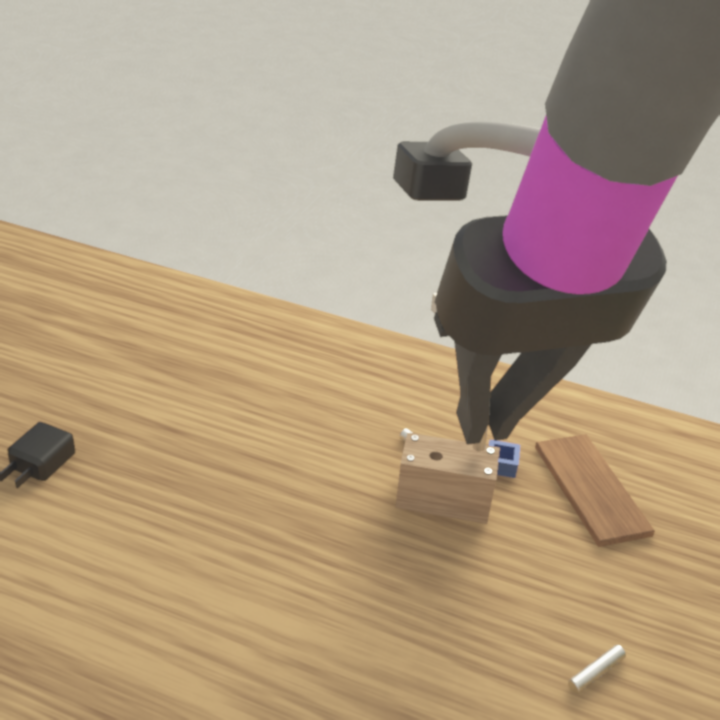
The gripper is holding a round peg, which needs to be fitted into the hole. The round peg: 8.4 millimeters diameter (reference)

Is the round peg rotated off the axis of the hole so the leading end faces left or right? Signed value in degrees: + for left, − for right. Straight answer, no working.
-4
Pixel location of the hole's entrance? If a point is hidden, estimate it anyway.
(436, 456)
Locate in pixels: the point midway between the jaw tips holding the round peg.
(481, 425)
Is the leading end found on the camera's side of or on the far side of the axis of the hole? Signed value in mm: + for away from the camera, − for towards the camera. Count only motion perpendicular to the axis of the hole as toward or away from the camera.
8.2
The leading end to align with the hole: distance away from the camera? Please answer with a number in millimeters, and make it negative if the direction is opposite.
-8.2
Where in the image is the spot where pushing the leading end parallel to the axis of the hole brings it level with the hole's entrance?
(477, 454)
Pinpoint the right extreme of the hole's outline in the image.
(442, 457)
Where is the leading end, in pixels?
(478, 447)
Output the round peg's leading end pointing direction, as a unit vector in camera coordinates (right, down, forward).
[0.01, 0.79, 0.61]
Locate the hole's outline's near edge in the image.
(435, 460)
